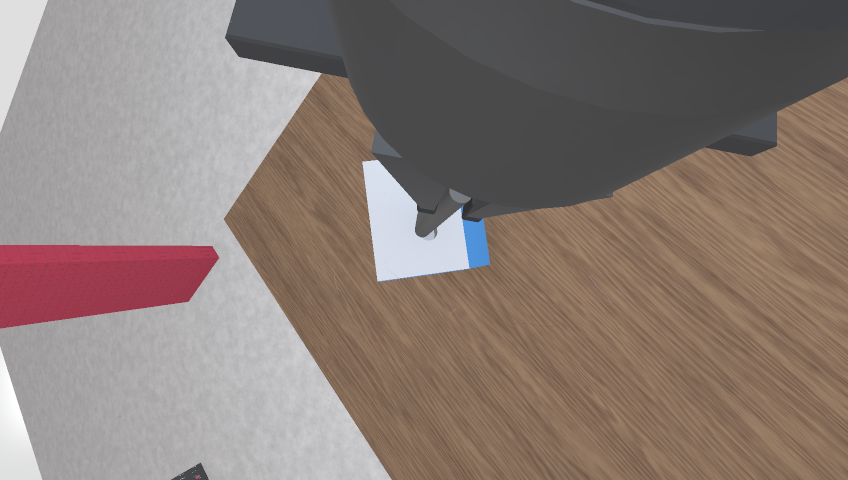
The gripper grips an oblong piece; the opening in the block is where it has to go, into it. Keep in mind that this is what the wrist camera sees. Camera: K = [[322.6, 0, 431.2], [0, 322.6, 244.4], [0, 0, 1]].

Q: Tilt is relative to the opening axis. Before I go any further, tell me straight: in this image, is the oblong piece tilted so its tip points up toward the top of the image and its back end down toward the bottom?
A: No

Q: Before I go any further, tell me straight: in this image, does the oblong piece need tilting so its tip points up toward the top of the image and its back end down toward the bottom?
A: Yes

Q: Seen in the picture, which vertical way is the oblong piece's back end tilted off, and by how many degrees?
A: Up, 4°

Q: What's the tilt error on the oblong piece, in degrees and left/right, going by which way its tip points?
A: 8° left

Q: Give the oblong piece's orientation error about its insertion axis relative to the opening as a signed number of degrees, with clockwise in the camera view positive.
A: 18°

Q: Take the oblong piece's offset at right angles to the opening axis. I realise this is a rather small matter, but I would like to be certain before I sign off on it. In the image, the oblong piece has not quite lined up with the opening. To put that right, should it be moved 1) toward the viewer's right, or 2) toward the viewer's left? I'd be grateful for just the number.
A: 1

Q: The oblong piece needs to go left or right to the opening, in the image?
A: Right
